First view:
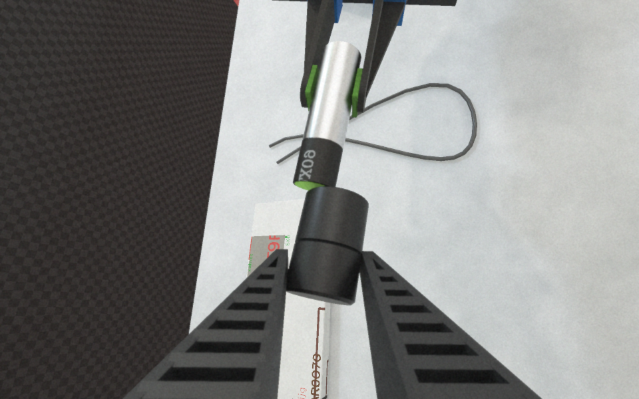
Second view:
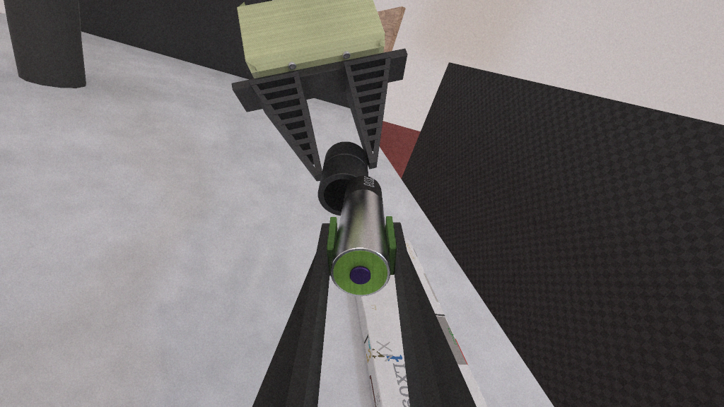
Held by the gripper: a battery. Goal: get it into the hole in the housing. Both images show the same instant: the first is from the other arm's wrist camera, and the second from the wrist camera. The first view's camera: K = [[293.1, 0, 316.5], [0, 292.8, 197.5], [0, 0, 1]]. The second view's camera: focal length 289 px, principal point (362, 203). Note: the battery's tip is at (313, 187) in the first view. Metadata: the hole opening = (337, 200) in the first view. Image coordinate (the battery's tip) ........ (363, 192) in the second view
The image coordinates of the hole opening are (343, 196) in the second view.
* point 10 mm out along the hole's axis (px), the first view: (340, 179)
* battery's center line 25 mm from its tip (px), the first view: (325, 133)
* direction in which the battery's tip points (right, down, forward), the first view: [-0.20, 0.96, -0.19]
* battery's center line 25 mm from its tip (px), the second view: (362, 214)
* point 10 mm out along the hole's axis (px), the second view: (342, 207)
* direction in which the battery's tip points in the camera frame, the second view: [0.02, -0.41, 0.91]
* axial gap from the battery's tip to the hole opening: 2.6 mm
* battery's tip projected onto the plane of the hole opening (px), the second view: (363, 189)
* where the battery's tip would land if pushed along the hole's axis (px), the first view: (312, 193)
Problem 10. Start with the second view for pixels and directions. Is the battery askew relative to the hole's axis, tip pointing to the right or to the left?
right
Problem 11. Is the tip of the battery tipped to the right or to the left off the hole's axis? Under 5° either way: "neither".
neither
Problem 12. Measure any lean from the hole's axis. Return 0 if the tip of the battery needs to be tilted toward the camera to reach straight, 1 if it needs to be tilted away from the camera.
0
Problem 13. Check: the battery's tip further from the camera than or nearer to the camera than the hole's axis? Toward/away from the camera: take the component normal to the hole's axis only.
nearer
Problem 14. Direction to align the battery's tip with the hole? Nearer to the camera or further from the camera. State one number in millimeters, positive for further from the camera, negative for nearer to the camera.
4.3
